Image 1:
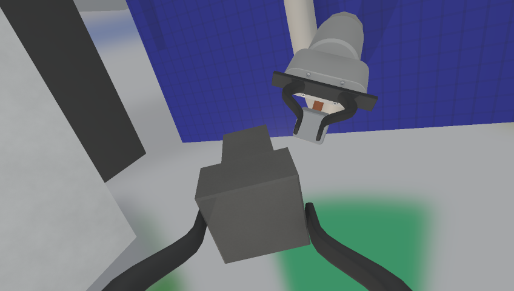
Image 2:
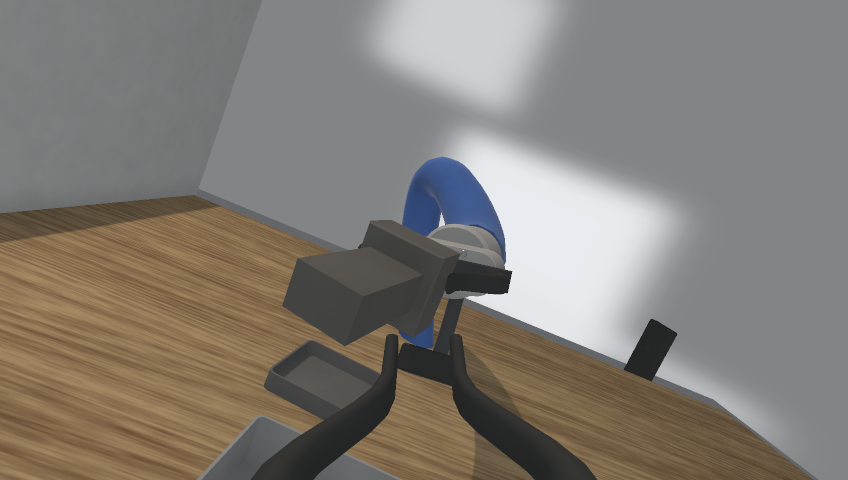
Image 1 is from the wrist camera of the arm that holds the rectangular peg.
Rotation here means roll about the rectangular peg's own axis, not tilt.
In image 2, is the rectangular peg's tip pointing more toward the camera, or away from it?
toward
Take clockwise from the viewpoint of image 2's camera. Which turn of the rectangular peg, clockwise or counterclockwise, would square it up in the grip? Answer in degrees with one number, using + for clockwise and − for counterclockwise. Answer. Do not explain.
-13
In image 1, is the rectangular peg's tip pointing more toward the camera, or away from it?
away
